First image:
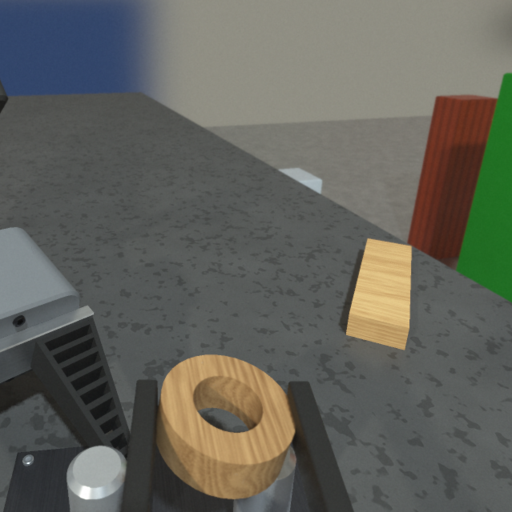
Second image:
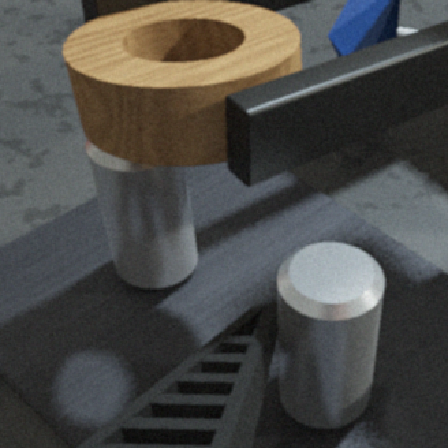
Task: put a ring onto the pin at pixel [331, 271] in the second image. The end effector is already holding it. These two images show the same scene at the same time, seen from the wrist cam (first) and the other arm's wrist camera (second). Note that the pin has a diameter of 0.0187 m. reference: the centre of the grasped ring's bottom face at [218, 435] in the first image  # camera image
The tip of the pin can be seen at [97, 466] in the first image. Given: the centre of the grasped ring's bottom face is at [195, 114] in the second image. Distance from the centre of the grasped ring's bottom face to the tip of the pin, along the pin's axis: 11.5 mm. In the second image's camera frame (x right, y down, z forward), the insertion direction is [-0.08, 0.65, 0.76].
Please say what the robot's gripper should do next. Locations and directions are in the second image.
Tilt the ring's rear end 3° right and 9° towards the camera, pivoting on its lower end. Move the ring 22.7 mm right and 29.7 mm towards the camera. Then slide it straight on.
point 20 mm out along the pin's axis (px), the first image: [93, 415]
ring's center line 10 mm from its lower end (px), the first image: [225, 411]
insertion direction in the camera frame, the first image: [0.00, 0.94, 0.35]
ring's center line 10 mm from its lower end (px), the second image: [187, 59]
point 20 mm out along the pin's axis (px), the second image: [336, 179]
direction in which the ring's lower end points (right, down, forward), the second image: [-0.01, 0.76, 0.66]
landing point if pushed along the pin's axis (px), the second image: [201, 165]
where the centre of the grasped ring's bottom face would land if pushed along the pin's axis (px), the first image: [217, 463]
